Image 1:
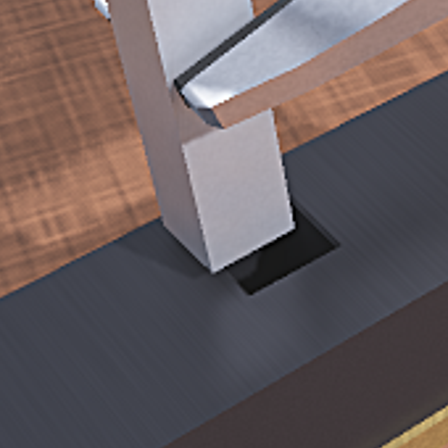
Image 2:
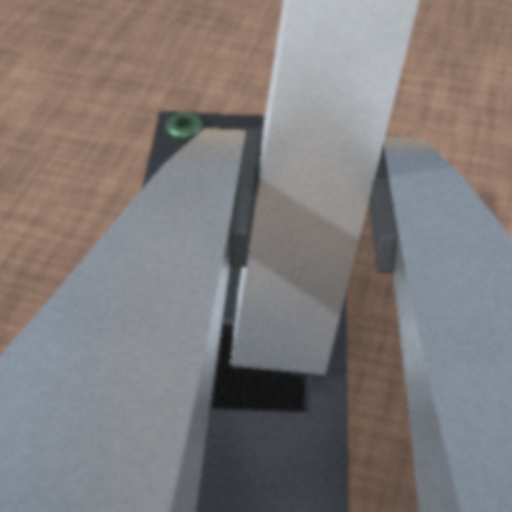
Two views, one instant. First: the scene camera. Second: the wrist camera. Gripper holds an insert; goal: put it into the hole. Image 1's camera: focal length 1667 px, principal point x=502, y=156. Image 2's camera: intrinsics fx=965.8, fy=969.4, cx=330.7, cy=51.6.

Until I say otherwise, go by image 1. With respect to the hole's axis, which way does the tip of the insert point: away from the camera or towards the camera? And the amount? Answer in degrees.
5° towards

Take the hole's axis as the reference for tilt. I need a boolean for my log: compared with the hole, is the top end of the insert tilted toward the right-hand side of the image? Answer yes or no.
no

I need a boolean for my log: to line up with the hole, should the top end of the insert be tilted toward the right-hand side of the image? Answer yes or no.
yes
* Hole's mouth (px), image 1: x=264, y=238
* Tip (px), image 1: x=229, y=228
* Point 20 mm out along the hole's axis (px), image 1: x=251, y=133
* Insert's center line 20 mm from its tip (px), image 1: x=203, y=115
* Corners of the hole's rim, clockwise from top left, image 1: x=193, y=232, x=279, y=188, x=336, y=244, x=249, y=292
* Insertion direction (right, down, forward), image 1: [-0.01, 0.72, 0.69]
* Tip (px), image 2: x=280, y=332
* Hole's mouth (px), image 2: x=258, y=363
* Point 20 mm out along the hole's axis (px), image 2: x=260, y=268
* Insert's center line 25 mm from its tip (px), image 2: x=304, y=209
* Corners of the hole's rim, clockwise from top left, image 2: x=213, y=320, x=309, y=324, x=307, y=409, x=202, y=405
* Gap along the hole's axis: 2 mm
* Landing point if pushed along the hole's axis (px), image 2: x=279, y=342
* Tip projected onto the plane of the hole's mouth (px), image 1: x=230, y=239

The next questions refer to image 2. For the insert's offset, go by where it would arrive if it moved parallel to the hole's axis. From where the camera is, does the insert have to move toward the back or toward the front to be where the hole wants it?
front

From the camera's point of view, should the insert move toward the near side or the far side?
Toward the near side.
